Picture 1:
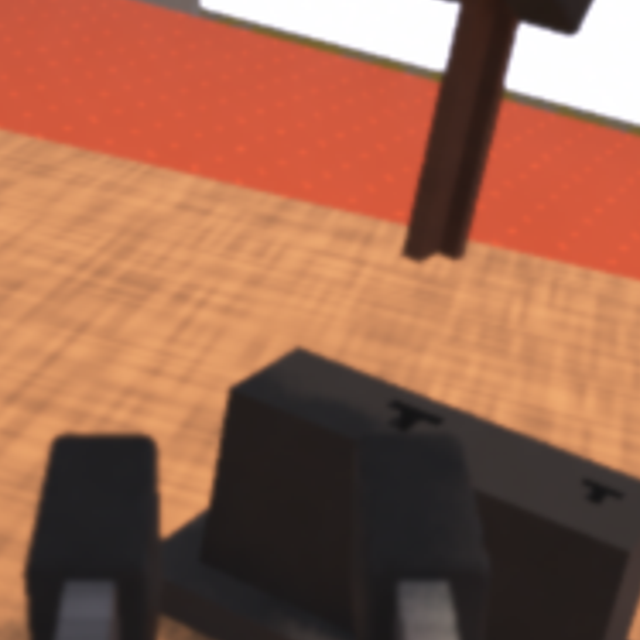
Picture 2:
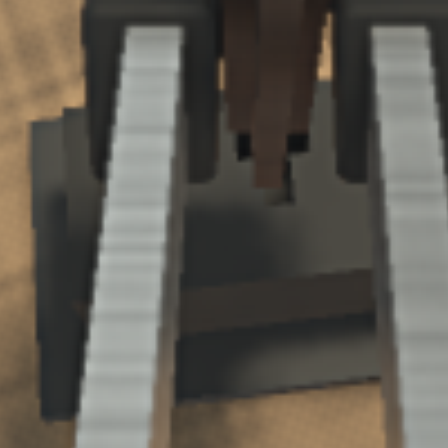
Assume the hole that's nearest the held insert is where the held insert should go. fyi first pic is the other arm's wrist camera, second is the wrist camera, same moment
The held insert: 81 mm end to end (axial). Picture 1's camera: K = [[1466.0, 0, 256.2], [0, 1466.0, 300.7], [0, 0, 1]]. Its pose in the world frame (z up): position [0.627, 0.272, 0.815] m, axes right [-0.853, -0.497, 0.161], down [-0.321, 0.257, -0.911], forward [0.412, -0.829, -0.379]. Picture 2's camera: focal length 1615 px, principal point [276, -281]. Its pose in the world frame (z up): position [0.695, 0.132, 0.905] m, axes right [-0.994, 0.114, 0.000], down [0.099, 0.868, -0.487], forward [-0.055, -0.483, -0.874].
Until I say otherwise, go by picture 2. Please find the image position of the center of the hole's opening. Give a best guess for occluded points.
[276, 166]

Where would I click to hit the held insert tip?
[267, 146]

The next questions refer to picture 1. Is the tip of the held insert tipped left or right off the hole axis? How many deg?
Left, 1°

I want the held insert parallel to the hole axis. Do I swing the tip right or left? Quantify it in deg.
Right, 1°

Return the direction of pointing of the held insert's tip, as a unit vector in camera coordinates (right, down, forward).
[-0.17, 0.90, 0.41]

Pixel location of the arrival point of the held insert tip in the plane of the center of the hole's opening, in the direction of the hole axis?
[386, 425]

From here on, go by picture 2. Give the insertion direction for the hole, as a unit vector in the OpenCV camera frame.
[0.00, 0.49, 0.87]

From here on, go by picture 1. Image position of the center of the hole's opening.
[407, 418]

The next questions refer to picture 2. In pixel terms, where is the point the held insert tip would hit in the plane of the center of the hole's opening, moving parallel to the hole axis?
[268, 207]

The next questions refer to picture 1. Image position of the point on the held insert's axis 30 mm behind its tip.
[474, 40]

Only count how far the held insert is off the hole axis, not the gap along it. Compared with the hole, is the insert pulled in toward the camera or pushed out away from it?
Pulled in

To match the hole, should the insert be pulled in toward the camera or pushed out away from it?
Pushed out

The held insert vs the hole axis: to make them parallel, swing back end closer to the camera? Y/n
No

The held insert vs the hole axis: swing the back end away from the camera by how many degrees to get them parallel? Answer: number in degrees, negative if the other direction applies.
2

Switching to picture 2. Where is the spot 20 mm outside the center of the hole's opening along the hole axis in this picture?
[276, 118]

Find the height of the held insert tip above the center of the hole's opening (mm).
26.7 mm

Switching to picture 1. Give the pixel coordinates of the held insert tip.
[424, 253]

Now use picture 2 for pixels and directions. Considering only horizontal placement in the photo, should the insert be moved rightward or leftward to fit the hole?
It should be moved rightward.

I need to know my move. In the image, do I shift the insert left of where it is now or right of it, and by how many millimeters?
Right of it, 0.8 mm
